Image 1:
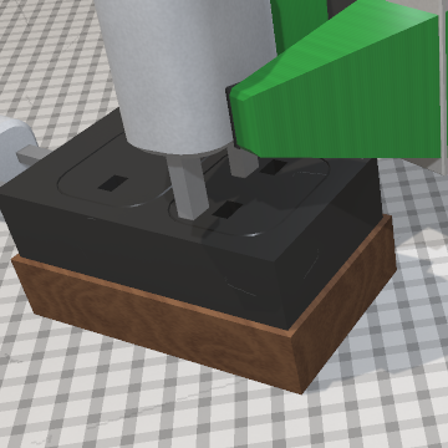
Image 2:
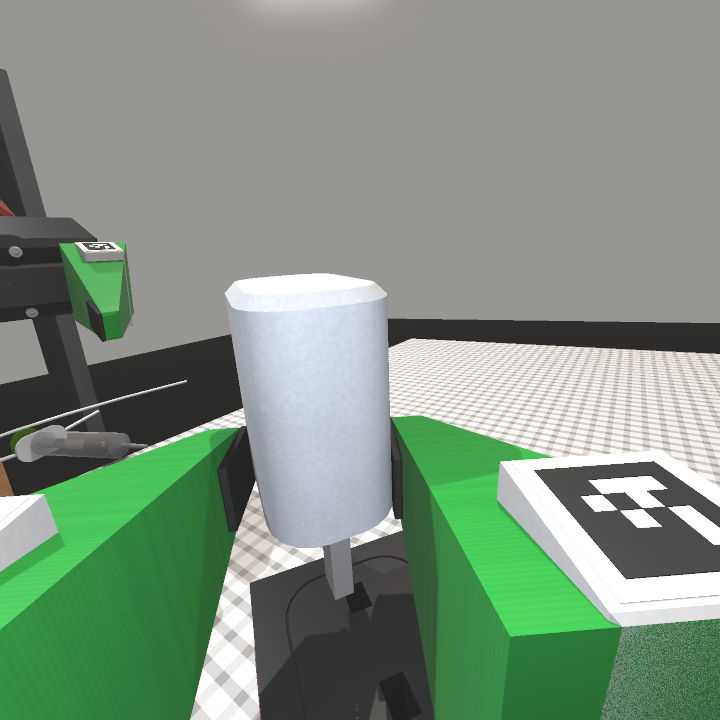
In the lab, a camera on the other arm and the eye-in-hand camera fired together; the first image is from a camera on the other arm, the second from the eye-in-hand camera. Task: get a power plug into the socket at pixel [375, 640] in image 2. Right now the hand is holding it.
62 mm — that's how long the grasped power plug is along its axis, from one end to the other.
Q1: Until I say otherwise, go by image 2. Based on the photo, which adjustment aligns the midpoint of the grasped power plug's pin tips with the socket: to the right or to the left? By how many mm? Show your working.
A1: Tip at (323, 547), socket at (375, 640)
Gap along the axis ≈ 10.2 mm
Pushed straight in, it lands at (328, 582)
Its miss has a component of 40.0 px to the left
Scale that way ≈ 4.52 px/mm
Offset = 40.0 / 4.52 = 8.8 mm
Final answer: 8.8 mm right

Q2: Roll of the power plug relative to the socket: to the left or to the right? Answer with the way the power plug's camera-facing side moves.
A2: right

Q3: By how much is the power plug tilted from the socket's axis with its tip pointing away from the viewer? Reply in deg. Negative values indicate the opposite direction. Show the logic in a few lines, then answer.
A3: Tip at (323, 547)
50 mm back along its center line: (303, 343)
If it were straight, that would be at (297, 340)
The difference has a component of 3.4 px toward the viewer
At about 0.93 px/mm, that's 3.4 / 0.93 = 3.7 mm
Its rear end leans asin(3.7 / 50) = 4° that way, so its tip points away from the viewer
Final answer: 4

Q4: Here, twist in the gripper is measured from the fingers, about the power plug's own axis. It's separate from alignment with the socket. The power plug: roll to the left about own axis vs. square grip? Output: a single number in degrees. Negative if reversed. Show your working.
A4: Across its tip, its midline runs from (315, 550) to (332, 544)
Square in the fingers, that would run from (315, 548) to (332, 546)
So it's rolled about 20° to the right
Final answer: -20

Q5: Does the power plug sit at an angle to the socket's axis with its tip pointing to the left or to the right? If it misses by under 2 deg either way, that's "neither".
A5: neither

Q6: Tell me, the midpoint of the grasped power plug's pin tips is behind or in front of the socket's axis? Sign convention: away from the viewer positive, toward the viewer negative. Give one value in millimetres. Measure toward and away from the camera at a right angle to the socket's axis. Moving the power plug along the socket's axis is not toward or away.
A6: 16.0

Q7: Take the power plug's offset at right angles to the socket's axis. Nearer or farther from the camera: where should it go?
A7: nearer

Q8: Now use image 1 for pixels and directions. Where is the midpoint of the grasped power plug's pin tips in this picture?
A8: (221, 192)

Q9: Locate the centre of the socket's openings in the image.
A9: (251, 187)

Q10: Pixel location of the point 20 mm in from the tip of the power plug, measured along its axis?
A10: (207, 114)

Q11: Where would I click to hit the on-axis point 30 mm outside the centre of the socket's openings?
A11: (229, 81)

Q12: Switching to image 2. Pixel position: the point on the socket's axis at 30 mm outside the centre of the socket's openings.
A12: (363, 512)

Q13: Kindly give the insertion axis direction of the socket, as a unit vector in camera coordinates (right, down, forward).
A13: [0.08, 0.97, 0.24]

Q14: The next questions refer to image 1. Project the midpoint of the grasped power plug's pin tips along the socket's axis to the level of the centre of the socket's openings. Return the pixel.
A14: (229, 227)

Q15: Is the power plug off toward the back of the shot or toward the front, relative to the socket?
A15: Toward the front

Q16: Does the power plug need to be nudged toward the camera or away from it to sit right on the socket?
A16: Away from it
